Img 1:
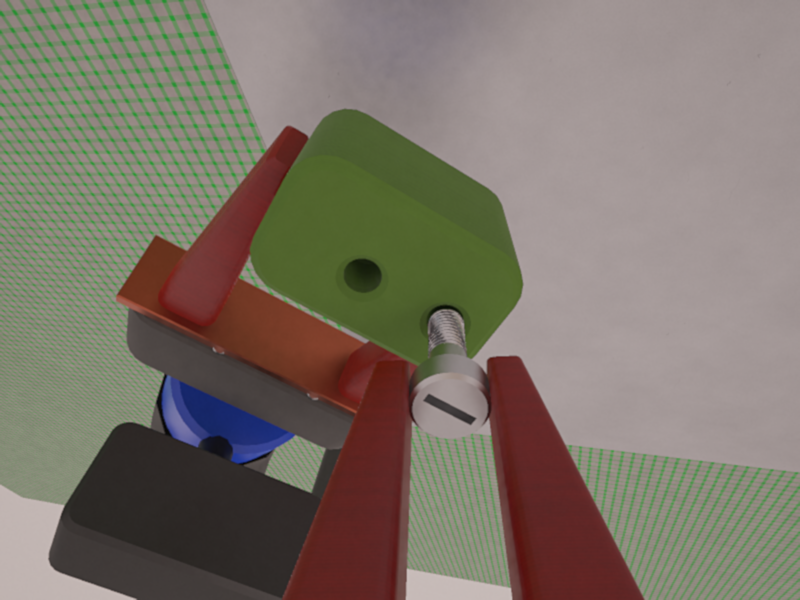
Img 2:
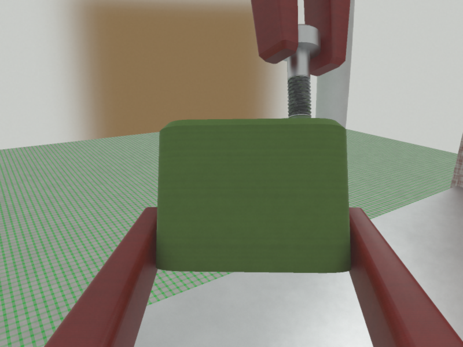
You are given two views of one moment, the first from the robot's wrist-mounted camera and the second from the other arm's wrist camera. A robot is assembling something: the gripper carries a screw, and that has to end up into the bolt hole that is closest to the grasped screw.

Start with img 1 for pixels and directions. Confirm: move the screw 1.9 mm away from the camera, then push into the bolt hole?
Yes. It's already straight, so go ahead.
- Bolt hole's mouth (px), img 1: (445, 324)
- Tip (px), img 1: (446, 323)
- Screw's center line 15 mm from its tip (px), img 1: (448, 376)
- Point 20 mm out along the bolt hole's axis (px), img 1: (448, 396)
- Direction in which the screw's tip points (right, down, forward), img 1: [0.04, -0.48, 0.87]
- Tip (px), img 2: (299, 118)
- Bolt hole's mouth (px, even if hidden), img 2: (304, 128)
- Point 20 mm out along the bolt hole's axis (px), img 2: (303, 51)
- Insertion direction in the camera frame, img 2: [0.00, 0.99, -0.12]
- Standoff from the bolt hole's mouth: 2.9 mm
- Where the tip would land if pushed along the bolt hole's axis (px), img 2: (300, 129)
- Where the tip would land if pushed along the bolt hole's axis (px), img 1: (445, 315)
